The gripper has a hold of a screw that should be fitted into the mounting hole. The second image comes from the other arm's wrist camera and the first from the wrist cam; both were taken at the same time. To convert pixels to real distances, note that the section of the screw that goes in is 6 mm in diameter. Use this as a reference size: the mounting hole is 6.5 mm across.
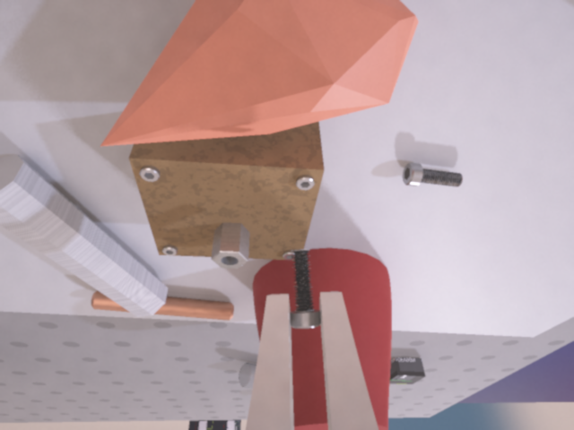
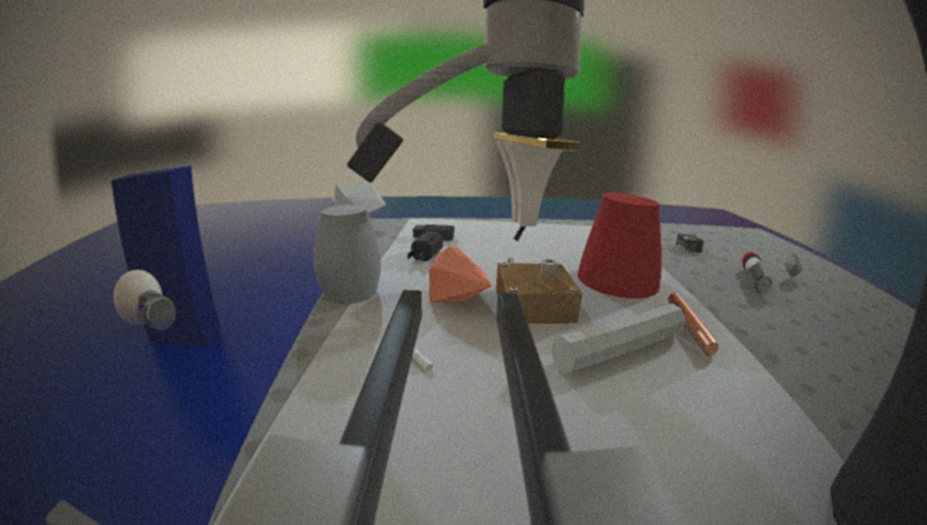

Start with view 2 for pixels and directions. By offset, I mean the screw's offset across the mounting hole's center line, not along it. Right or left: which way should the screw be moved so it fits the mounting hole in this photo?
right
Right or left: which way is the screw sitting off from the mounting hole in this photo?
left
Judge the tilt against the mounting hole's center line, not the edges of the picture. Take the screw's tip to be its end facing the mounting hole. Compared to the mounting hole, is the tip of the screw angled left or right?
Left.
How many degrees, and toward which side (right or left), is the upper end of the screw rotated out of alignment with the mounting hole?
27° to the right
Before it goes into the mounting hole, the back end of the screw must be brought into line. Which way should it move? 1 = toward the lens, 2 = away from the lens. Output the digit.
1
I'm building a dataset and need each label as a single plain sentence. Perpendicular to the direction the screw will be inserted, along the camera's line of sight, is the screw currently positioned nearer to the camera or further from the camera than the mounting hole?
It is positioned further from the camera.
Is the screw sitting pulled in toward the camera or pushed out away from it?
Pushed out away from the camera, 16.9 mm.
